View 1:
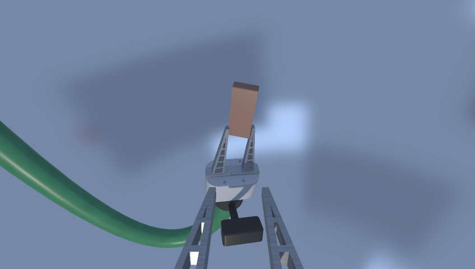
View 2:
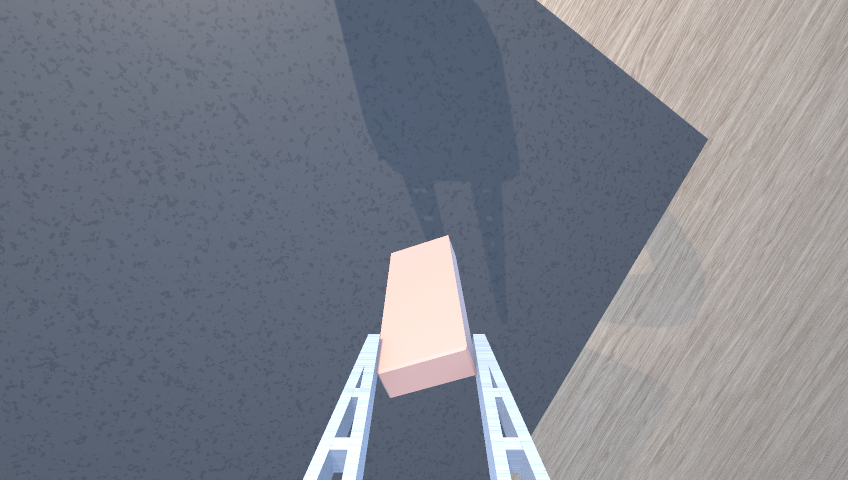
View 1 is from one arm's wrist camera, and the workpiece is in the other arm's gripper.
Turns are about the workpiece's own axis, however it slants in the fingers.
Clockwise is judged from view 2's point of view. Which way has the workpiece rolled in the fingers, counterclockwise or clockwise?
Counterclockwise
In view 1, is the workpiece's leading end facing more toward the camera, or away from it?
Toward
